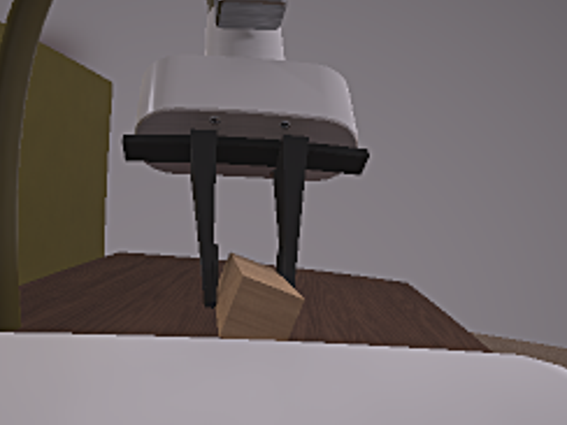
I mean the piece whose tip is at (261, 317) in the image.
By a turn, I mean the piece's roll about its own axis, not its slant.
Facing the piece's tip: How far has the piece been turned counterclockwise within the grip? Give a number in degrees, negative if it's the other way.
-18
